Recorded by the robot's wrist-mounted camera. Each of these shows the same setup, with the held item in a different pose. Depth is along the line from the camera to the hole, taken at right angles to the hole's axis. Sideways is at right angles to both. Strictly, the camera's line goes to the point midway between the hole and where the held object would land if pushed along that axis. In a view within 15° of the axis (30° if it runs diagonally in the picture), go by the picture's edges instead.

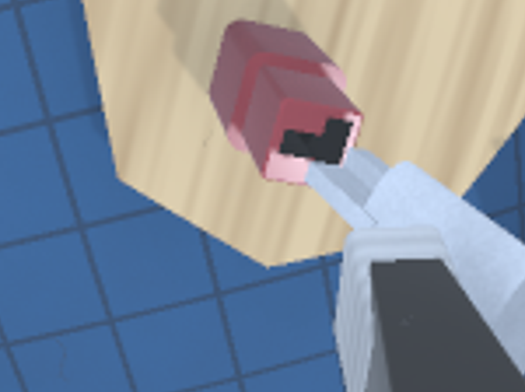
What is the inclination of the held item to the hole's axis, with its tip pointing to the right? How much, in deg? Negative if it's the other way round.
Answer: -11

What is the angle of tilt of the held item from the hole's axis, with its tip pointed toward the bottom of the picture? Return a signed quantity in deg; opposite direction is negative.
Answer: -1

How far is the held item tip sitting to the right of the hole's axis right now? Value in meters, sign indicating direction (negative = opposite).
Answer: 0.0012
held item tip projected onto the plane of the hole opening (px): (321, 157)

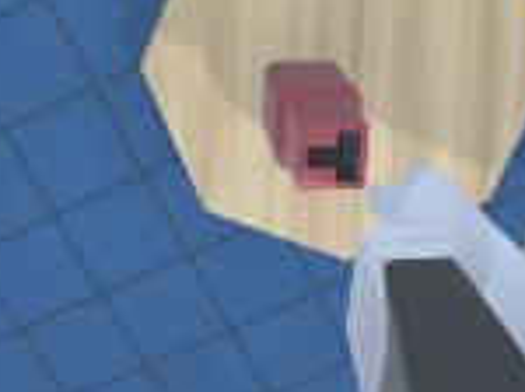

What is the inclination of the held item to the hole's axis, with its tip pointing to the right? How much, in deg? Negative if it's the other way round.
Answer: -3

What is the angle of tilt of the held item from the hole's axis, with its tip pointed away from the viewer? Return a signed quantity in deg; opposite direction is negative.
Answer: 1

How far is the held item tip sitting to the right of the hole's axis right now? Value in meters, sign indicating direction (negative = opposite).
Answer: 0.0053
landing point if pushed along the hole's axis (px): (351, 124)

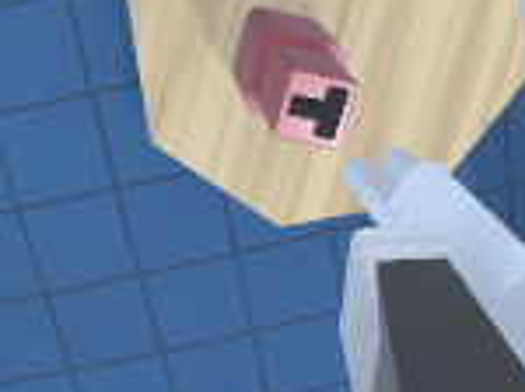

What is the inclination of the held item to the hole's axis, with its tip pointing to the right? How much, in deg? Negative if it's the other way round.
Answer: -5

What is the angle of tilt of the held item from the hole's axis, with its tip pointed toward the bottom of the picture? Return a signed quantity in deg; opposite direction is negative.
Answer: -1

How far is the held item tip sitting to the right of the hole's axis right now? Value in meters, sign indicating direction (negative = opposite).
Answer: 0.0010
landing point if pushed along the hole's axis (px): (322, 103)

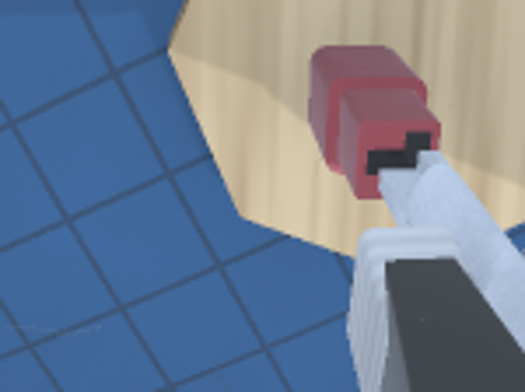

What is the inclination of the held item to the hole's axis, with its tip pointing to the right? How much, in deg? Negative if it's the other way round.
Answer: 0

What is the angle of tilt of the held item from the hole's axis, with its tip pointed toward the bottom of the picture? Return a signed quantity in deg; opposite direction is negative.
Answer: 0

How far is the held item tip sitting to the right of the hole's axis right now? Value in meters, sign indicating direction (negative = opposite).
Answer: -0.0001
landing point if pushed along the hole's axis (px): (397, 162)

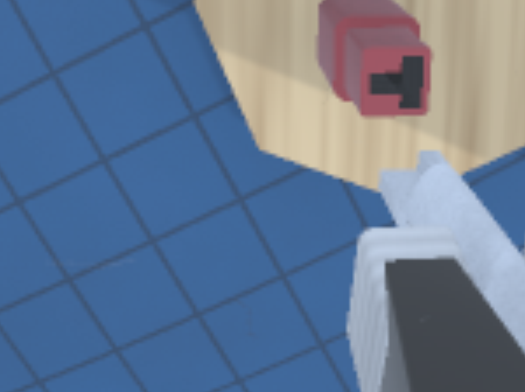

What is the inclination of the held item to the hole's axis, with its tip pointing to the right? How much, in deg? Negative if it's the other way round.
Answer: 0

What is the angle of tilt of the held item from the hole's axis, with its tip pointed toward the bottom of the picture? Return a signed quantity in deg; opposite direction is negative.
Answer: 0

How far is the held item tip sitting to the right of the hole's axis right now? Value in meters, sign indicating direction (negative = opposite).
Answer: -0.0051
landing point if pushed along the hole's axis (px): (364, 108)

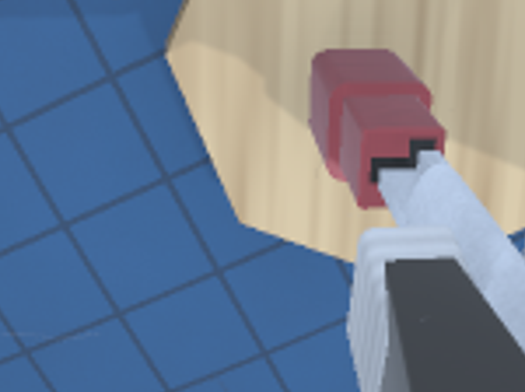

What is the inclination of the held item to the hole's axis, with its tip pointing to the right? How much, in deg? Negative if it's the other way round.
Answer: 0

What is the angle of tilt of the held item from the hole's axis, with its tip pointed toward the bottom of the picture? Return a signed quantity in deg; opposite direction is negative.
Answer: 0

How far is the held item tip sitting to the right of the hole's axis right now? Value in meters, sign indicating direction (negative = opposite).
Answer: 0.0000
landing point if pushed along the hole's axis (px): (402, 170)

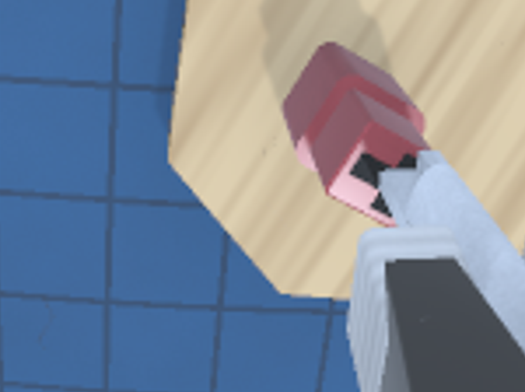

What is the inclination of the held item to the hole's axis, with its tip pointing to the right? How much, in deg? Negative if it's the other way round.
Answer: 0

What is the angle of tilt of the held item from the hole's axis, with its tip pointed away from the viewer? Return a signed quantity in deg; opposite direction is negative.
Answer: 0

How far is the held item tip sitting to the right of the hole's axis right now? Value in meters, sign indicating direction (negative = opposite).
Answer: 0.0027
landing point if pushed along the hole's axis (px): (407, 177)

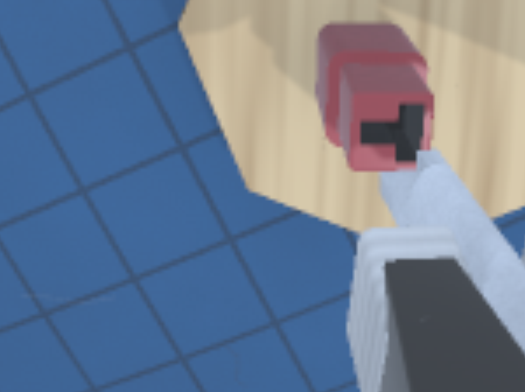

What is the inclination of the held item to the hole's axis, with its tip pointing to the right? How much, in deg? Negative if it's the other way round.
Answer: -3
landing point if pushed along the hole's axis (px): (396, 154)
